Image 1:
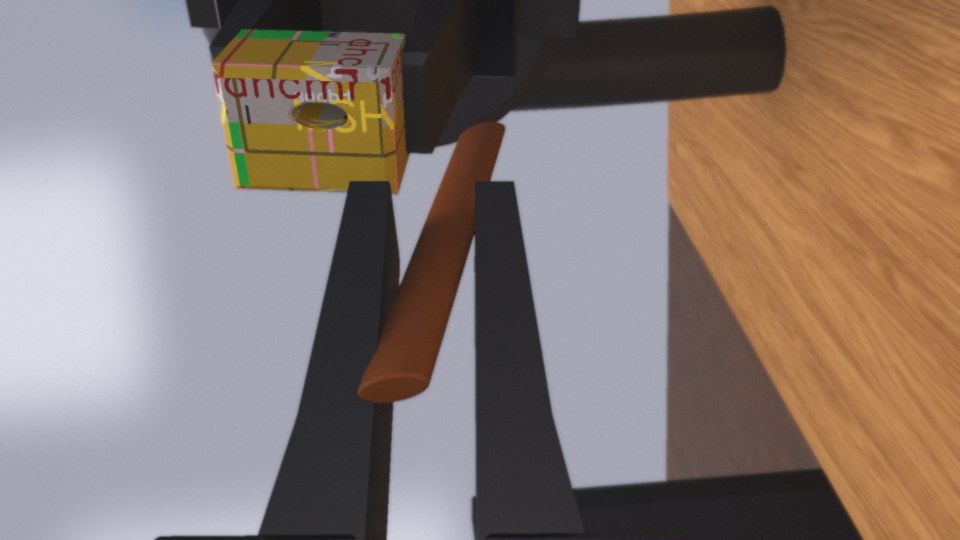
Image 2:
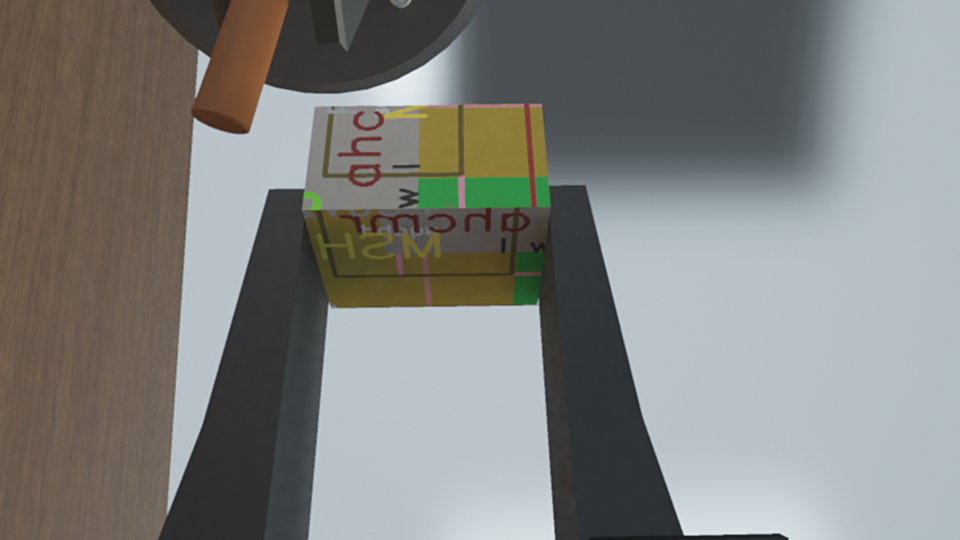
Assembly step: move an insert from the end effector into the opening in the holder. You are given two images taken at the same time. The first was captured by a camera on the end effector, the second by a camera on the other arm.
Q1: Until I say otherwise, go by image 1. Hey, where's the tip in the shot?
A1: [482, 133]

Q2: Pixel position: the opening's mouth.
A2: [319, 117]

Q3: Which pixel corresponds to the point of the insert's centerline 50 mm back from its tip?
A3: [402, 362]

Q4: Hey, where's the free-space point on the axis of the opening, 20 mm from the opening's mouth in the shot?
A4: [284, 182]

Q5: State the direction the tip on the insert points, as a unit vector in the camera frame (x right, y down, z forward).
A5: [0.15, -0.57, 0.81]

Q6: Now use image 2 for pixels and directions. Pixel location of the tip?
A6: [220, 123]

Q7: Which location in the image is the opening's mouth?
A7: [412, 137]

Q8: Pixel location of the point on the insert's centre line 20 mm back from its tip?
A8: [254, 18]

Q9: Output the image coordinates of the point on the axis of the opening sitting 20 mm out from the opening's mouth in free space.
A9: [415, 29]

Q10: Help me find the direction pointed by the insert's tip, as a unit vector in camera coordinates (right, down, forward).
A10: [-0.07, 0.84, -0.54]

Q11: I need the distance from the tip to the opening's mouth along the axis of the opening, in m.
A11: 0.0031 m

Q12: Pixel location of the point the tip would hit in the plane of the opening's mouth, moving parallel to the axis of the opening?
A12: [216, 141]

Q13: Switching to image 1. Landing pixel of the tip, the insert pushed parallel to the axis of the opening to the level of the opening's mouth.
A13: [483, 124]

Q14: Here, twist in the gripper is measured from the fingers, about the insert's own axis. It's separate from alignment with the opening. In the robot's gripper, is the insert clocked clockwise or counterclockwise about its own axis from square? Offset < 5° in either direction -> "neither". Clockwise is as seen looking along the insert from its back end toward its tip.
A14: counterclockwise

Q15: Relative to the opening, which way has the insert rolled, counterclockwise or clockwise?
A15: counterclockwise

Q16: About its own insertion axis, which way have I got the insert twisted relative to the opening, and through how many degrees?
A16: Counterclockwise, through 24.0 degrees.

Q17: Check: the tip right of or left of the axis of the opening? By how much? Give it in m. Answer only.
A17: right, 0.0232 m

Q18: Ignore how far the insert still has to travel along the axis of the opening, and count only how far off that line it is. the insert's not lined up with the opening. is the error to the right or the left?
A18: to the right

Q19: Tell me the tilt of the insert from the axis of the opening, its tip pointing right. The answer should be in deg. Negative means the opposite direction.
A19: 5.0

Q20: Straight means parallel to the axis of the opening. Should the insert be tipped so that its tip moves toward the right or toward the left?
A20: Its tip should move toward the left.

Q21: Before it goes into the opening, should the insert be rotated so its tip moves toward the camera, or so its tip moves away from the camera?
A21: It should be rotated so its tip moves away from the camera.
